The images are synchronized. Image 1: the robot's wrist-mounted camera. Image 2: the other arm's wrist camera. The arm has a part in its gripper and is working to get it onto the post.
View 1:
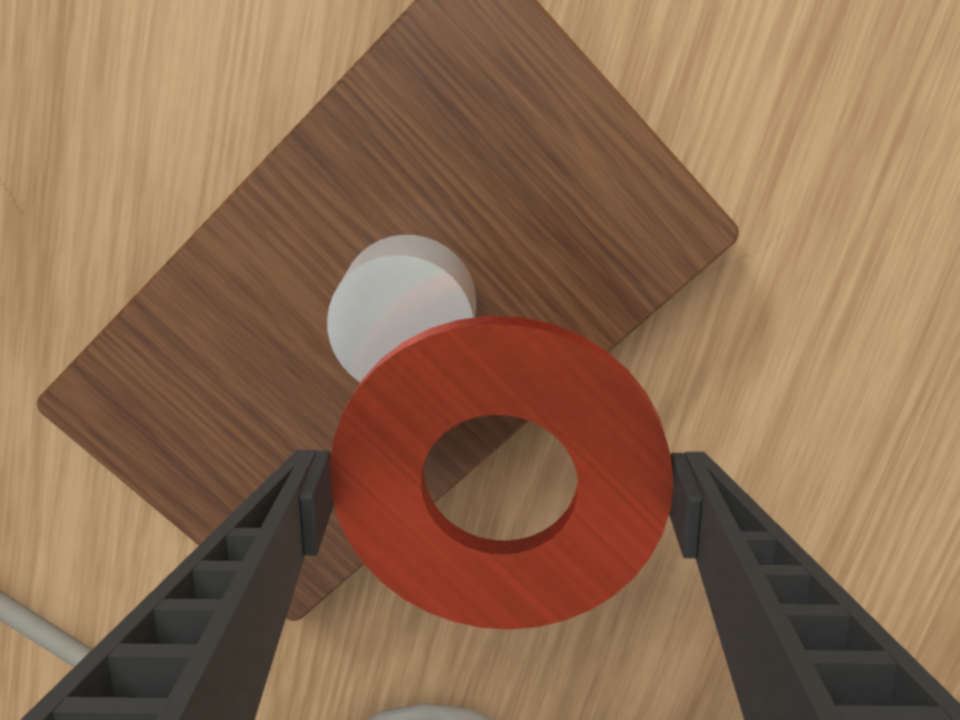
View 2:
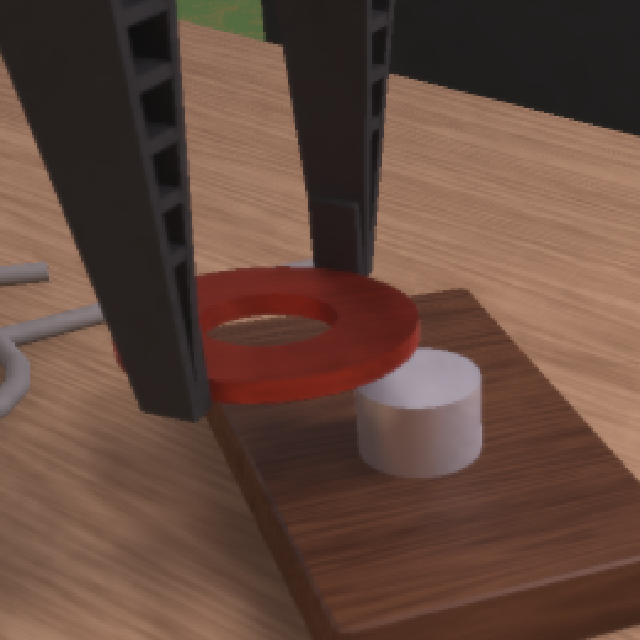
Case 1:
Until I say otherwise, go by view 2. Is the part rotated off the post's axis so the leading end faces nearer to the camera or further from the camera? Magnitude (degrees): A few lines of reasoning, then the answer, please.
Leading end at (270, 340)
10 mm back along its center line: (265, 289)
If it were straight, that would be at (264, 290)
The difference has a component of 1.6 px further from the camera
At about 2.36 px/mm, that's 1.6 / 2.36 = 0.7 mm
Its tail end leans asin(0.7 / 10) = 4° that way, so its leading end points nearer to the camera
So: Nearer, 4 degrees
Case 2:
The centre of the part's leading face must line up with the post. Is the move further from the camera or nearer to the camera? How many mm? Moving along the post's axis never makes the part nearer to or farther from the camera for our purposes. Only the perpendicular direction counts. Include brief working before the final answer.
View 2: leading end at (270, 340), post at (417, 377)
View 1: leading end at (500, 473), post at (400, 326)
Let g be the gap along the axis, d the offset away from view 2's camera, and s the offset to the right in view 2
s ≈ -26.8 mm
In view 2 it looks 7.3 mm out along the axis: 0.88 g + 0.47 d + 0.03 s = 7.3
In view 1 it looks 22.7 mm across the axis (right is positive): -0.68 d - 0.74 s = 22.7
Solving: g = 11.5 mm, d = -4.2 mm
So: Further, 4.2 mm
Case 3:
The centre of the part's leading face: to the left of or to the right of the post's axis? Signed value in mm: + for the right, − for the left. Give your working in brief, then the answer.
Leading end at (270, 340), post at (417, 377)
Gap along the axis ≈ 11.4 mm
Pushed straight on, it lands at (276, 395)
Its miss has a component of 142.5 px to the left
Scale that way ≈ 5.32 px/mm
Offset = 142.5 / 5.32 = 26.8 mm
So: -26.8
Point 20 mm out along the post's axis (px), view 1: (387, 368)
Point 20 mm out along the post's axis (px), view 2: (413, 282)
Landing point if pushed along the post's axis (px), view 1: (500, 444)
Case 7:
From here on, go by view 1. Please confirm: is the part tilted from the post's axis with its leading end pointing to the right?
Yes
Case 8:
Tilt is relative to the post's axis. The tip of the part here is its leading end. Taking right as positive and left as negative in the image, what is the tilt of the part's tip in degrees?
3°
